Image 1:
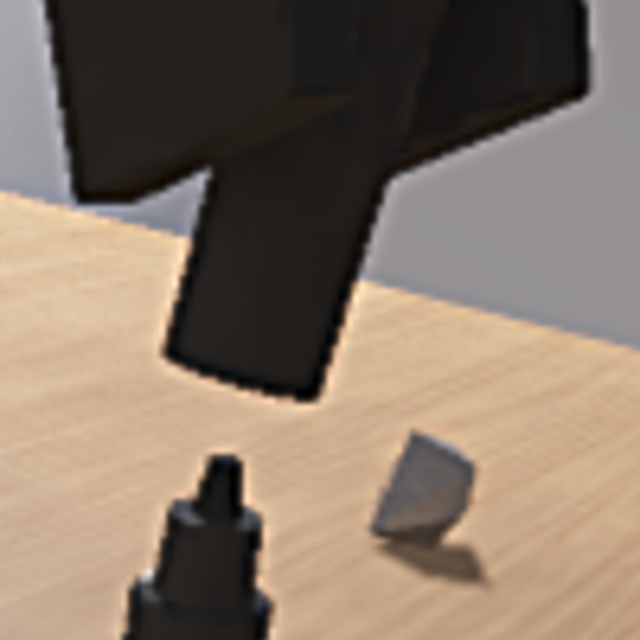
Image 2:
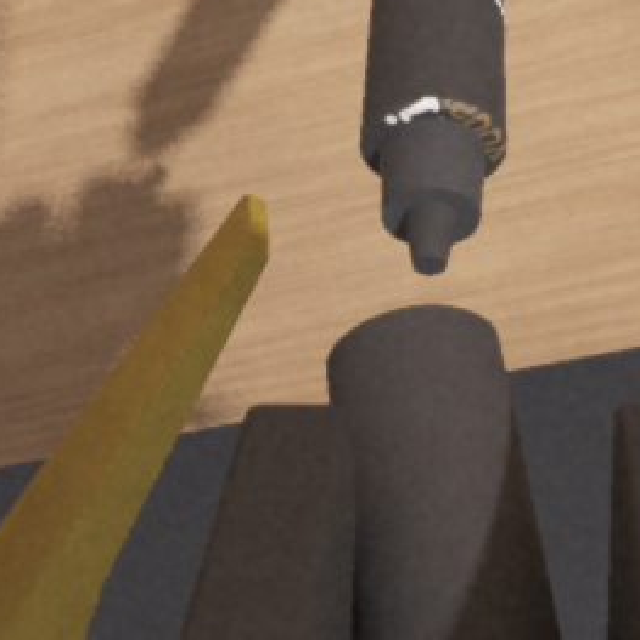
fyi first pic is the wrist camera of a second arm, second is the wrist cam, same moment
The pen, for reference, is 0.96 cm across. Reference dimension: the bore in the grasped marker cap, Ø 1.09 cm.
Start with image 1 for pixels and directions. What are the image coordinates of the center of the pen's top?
[225, 458]
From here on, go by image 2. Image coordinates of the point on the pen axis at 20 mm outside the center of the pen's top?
[422, 500]
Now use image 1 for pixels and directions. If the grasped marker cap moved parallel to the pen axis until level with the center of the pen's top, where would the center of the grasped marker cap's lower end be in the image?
[225, 464]
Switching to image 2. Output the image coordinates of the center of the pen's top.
[429, 266]
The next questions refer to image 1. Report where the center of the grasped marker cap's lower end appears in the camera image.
[239, 378]
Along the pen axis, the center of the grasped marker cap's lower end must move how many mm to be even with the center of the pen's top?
7.2 mm
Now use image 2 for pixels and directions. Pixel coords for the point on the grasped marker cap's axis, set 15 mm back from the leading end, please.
[440, 536]
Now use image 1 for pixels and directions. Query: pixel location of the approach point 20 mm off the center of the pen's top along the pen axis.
[267, 206]
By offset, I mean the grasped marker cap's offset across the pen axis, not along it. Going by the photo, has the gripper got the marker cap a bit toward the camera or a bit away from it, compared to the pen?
A bit toward the camera, 1.8 mm.
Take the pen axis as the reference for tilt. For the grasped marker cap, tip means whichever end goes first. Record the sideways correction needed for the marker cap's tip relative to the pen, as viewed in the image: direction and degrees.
Right, 7°
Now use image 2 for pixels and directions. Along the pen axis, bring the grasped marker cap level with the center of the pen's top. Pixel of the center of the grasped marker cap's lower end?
[415, 275]
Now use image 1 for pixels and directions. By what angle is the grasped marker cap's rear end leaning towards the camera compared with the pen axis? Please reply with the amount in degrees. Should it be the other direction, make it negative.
-7
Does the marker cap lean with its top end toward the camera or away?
away
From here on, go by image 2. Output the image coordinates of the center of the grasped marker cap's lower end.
[412, 352]
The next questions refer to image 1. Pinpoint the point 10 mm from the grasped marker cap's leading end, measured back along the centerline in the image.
[277, 250]
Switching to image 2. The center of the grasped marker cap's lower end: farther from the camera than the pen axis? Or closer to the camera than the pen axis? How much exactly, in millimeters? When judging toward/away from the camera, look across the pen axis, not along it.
1.5 mm farther
